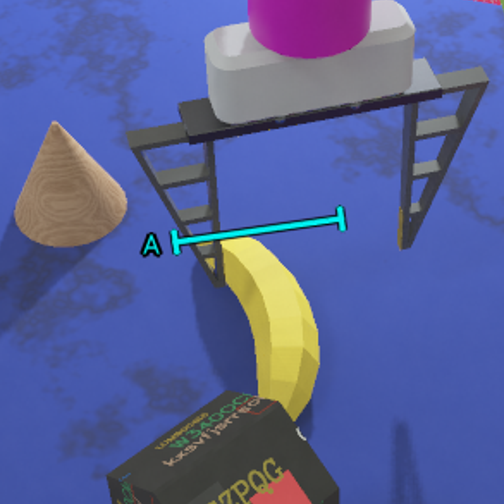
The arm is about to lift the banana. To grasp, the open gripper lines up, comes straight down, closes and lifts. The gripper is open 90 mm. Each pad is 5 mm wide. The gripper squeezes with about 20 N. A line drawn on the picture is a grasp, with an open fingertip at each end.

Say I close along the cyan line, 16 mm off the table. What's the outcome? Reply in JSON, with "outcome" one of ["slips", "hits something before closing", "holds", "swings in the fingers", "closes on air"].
{"outcome": "slips"}
